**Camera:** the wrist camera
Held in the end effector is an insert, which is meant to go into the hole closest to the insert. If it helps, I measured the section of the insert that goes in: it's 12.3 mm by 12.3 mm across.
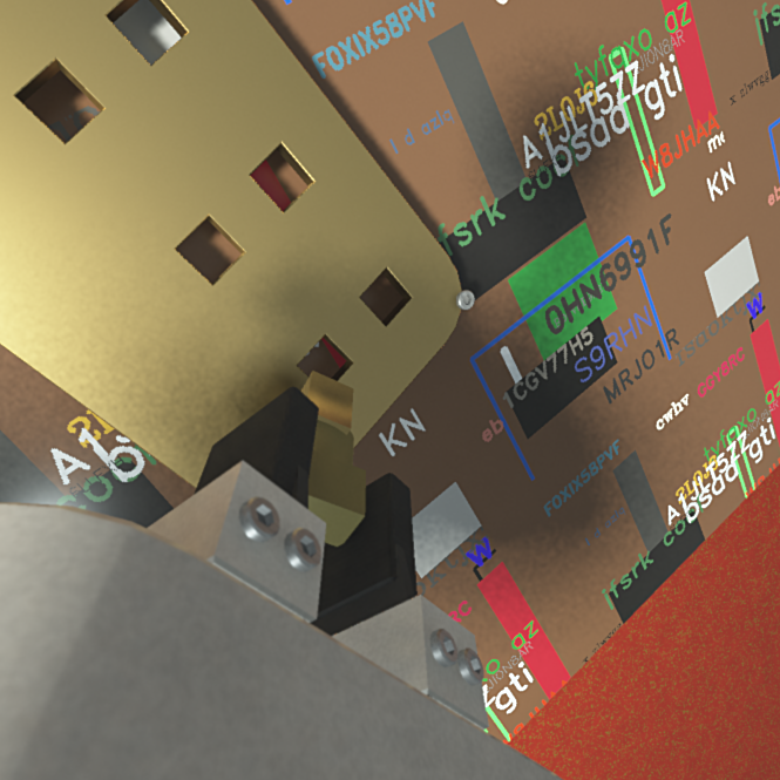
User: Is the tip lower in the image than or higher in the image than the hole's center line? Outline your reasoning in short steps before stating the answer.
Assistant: Tip at (323, 394), hole at (326, 364)
Gap along the axis ≈ 14.5 mm
Pushed straight in, it lands at (309, 387)
Its miss has a component of 27.9 px toward the bottom of the picture
Scale that way ≈ 3.29 px/mm
Offset = 27.9 / 3.29 = 8.5 mm
Final answer: lower
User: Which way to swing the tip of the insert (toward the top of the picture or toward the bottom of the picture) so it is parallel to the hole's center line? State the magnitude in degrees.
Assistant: 33° down
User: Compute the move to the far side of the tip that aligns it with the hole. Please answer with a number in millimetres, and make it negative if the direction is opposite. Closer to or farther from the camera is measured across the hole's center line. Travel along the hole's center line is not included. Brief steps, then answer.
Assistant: Tip at (323, 394), hole at (326, 364)
Gap along the axis ≈ 14.5 mm
Pushed straight in, it lands at (309, 387)
Its miss has a component of 7.1 px to the near side
Scale that way ≈ 3.14 px/mm
Offset = 7.1 / 3.14 = 2.3 mm
Final answer: 2.3
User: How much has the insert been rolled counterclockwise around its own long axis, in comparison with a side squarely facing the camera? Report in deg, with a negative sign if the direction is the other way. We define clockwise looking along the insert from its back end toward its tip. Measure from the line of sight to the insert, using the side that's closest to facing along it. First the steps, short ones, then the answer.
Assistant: Across its tip, its midline runs from (304, 386) to (342, 403)
Square to the camera, that would run from (302, 391) to (344, 397)
So it's rolled about 19° clockwise
Final answer: -19
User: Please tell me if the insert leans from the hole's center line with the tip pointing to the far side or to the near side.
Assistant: far side
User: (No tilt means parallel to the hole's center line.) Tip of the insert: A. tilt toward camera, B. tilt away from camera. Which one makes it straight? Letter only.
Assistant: A
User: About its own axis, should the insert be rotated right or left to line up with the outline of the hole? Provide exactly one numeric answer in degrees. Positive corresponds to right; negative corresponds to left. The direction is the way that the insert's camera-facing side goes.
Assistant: 22
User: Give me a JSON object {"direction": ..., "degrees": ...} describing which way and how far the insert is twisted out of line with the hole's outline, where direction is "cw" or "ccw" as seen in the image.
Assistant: {"direction": "ccw", "degrees": 22}
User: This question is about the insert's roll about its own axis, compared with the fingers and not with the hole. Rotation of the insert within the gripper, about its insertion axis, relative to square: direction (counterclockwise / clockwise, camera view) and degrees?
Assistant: counterclockwise, 22°
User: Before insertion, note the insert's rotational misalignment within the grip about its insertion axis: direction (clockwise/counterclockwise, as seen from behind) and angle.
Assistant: Counterclockwise, 22°
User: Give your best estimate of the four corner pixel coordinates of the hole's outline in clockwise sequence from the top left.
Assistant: (325, 334), (353, 363), (326, 393), (297, 365)
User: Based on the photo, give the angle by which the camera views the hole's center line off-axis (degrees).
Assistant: 19
